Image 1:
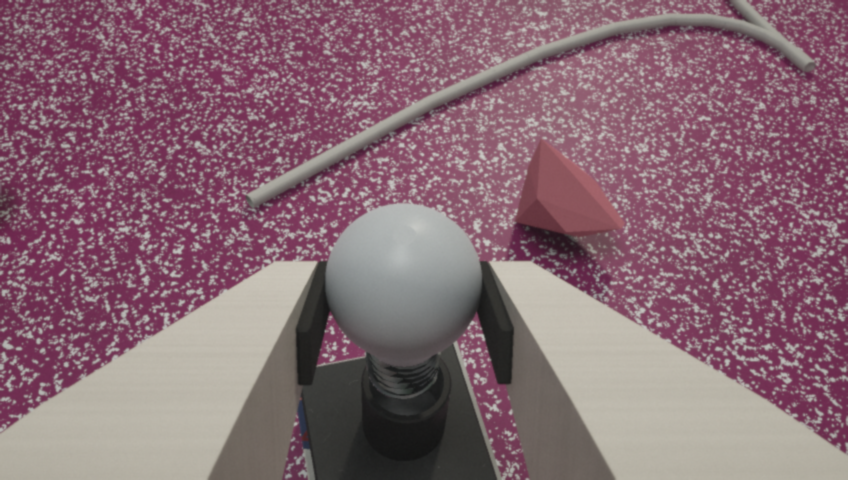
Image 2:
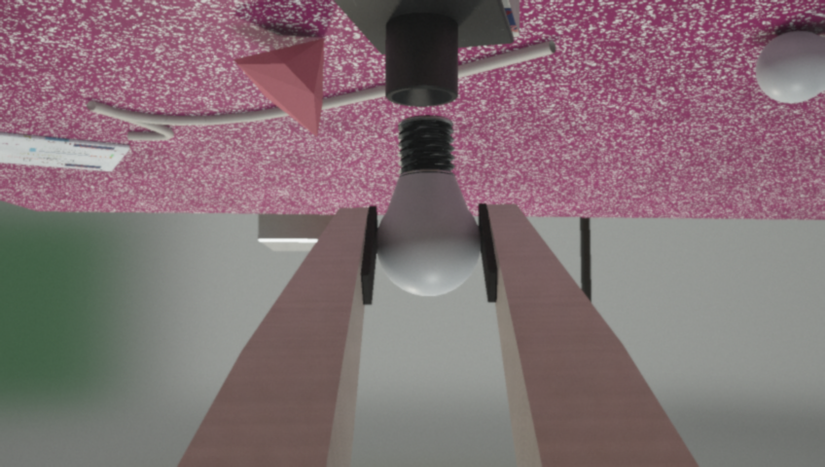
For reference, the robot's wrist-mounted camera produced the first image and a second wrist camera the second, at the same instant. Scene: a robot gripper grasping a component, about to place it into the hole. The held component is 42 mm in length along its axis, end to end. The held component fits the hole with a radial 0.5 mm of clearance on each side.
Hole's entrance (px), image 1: (406, 380)
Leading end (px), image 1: (402, 367)
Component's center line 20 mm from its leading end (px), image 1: (403, 313)
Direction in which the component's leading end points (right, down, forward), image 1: [-0.02, 0.59, 0.81]
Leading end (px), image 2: (425, 122)
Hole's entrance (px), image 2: (421, 97)
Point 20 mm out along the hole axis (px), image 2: (421, 178)
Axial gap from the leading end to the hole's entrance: 6.6 mm
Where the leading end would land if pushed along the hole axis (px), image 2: (425, 96)
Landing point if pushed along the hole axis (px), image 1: (401, 384)
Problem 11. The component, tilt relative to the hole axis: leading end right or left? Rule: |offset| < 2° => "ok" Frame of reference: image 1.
ok
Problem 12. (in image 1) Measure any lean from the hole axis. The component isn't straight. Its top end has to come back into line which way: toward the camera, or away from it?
away
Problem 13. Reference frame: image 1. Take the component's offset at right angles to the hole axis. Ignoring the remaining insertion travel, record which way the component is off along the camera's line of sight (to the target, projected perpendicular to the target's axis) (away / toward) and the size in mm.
Toward, 0.9 mm
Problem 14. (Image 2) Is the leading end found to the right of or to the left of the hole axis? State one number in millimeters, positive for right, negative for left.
0.9
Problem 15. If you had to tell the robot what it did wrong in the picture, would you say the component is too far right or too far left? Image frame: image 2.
I'd say it's too far right.
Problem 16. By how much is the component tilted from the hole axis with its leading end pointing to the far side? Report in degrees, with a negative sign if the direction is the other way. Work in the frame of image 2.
3
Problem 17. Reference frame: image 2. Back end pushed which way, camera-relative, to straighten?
Away from the camera.
